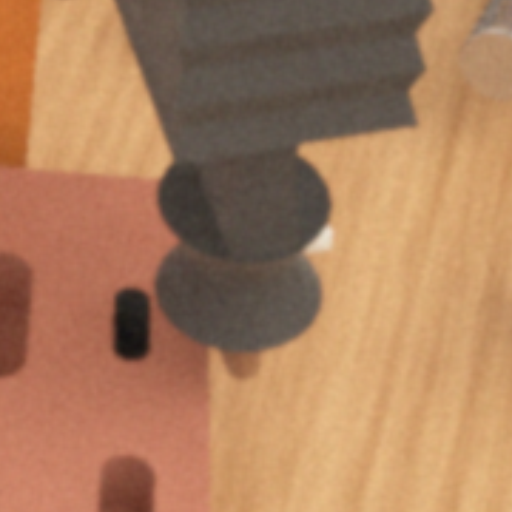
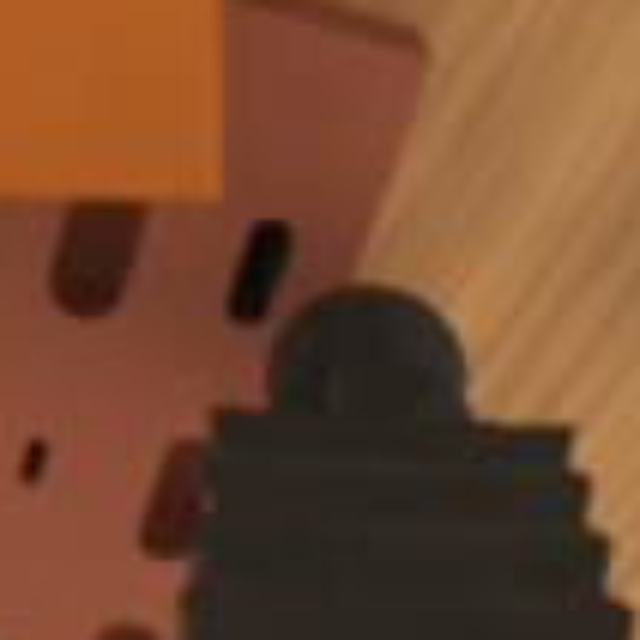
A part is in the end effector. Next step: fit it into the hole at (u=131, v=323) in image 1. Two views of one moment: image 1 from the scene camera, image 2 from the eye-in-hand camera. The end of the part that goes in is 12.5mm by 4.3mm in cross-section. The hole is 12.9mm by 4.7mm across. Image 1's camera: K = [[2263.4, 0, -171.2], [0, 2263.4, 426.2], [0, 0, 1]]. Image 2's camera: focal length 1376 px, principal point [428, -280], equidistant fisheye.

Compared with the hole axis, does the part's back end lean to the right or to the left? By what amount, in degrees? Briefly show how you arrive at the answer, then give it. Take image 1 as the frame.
Tip at [234, 345]
30 mm back along its center line: [246, 156]
If it were straight, that would be at [271, 160]
The difference has a component of 25.4 px to the left
At about 9.06 px/mm, that's 25.4 / 9.06 = 2.8 mm
Its back end leans asin(2.8 / 30) = 5° that way, so its tip points to the right
Final answer: 5° left

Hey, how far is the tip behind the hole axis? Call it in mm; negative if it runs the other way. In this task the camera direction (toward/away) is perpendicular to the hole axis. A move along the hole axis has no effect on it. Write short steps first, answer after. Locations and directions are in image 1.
Image 1: tip at [234, 345], hole at [131, 323]
Image 2: tip at [364, 338], hole at [259, 273]
Let g be the gap along the axis, d the offset away from image 1's camera, and s the offset to the right in image 1
s ≈ 12.7 mm
In image 1 it looks -0.8 mm out along the axis: 0.7 g + 0.71 d - 0.02 s = -0.8
In image 2 it looks 7.5 mm out along the axis: 0.45 g - 0.79 d + 0.41 s = 7.5
Solving: g = 1.4 mm, d = -2.1 mm
Final answer: -2.1

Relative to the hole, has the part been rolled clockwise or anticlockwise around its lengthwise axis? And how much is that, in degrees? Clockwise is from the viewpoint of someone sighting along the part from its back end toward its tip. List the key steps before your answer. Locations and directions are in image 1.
Across its tip, its midline runs from [218, 347] to [250, 342]
Matched to the hole, that would run from [217, 344] to [251, 345]
So it's rolled about 14° anticlockwise
Final answer: 14° anticlockwise

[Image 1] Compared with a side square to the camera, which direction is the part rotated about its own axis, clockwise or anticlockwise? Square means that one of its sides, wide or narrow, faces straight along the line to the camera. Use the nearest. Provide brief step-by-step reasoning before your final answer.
Across its tip, its midline runs from [218, 347] to [250, 342]
Square to the camera, that would run from [217, 344] to [251, 346]
So it's rolled about 17° anticlockwise
Final answer: anticlockwise
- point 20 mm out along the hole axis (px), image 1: [149, 204]
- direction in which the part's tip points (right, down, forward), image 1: [0.09, 0.68, 0.73]
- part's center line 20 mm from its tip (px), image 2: [368, 436]
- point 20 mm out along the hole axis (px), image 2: [266, 372]
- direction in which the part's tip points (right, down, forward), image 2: [-0.06, -0.03, 1.00]
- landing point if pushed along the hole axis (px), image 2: [362, 332]
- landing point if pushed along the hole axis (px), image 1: [232, 353]
